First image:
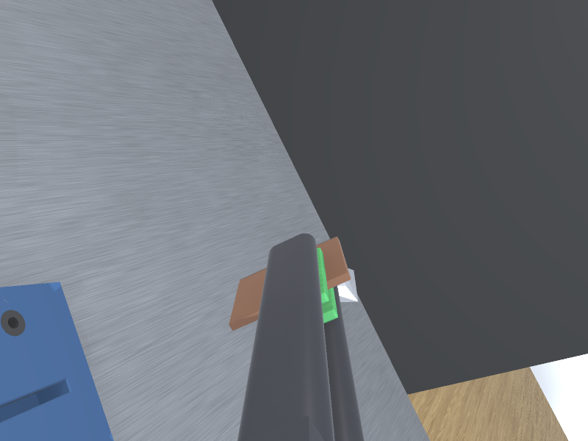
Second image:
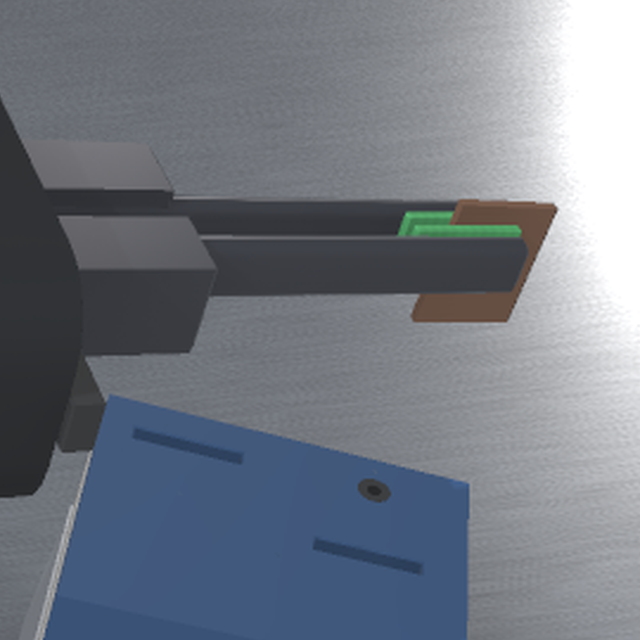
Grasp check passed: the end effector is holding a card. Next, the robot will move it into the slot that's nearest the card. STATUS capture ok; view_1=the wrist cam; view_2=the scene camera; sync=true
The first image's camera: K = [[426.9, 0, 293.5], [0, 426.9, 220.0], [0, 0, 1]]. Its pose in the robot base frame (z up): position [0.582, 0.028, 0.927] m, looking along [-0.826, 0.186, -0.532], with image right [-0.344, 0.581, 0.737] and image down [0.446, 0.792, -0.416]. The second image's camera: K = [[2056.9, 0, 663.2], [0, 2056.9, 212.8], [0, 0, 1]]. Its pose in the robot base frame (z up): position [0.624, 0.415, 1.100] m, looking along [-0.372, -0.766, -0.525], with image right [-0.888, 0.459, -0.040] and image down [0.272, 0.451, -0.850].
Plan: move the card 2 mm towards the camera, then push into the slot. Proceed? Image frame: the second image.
Not yet. Twist the card 26 deg clockwise, as seen from its back end. Then make that move, and push it straight in.
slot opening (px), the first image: (37, 398)
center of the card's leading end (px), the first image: (236, 303)
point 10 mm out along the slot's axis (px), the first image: (64, 386)
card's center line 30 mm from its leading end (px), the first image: (336, 258)
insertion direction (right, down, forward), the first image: [-0.89, 0.42, 0.16]
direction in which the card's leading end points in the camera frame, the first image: [-0.90, 0.42, 0.13]
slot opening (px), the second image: (369, 555)
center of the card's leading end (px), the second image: (459, 320)
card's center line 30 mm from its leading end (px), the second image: (506, 210)
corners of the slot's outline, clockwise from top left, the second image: (316, 537), (422, 562), (422, 573), (314, 548)
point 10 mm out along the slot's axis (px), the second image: (381, 524)
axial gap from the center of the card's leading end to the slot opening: 69 mm
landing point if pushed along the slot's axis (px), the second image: (368, 550)
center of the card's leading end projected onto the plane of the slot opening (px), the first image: (34, 393)
